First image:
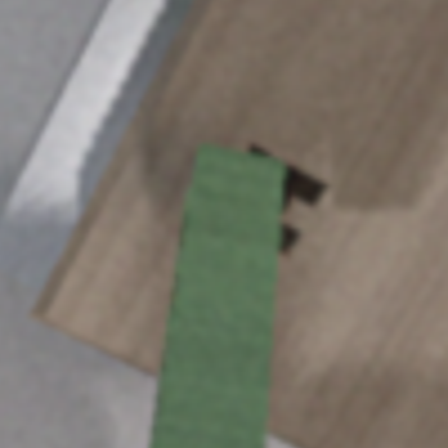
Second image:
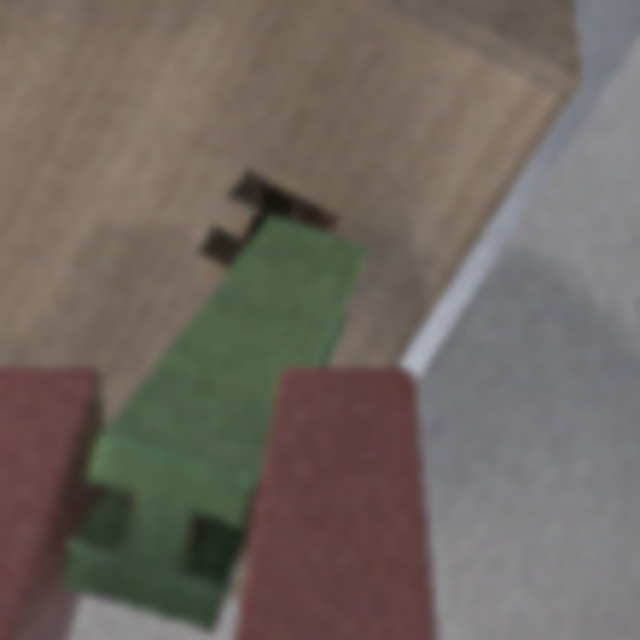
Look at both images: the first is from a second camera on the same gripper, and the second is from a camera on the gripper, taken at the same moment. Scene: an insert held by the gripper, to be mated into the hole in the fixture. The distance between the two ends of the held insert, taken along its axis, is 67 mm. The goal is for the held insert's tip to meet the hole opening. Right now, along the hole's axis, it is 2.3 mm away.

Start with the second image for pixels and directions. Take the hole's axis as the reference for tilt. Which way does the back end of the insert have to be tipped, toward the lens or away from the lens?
Away from the lens

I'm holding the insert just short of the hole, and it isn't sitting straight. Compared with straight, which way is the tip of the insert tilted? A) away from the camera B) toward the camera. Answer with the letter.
A
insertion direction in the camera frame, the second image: [0.00, -0.34, 0.94]

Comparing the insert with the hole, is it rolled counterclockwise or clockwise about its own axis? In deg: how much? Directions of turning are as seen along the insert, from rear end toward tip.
14° counterclockwise

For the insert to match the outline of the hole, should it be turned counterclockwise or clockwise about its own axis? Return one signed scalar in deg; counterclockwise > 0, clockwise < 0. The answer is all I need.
-14
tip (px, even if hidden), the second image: (306, 278)
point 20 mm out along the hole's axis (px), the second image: (242, 358)
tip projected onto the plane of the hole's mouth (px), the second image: (308, 265)
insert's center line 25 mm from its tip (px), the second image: (265, 348)

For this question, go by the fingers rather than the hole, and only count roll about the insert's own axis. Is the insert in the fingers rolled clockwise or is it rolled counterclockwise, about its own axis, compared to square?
clockwise
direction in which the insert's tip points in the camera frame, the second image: [0.03, -0.04, 1.00]

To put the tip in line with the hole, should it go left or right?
left

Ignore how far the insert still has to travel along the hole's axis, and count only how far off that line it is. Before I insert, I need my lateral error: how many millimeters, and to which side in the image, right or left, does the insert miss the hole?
4 mm, right

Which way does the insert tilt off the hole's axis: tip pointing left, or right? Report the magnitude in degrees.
5° right

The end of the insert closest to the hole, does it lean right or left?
It leans right.
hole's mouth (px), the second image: (269, 236)
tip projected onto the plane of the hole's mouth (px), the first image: (236, 175)
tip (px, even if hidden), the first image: (233, 182)
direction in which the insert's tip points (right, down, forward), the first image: [-0.03, -0.61, 0.79]

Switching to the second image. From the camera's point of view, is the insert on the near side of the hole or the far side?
The far side.

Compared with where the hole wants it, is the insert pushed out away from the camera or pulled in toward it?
Pushed out
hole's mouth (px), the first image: (268, 201)
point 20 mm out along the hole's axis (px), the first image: (249, 269)
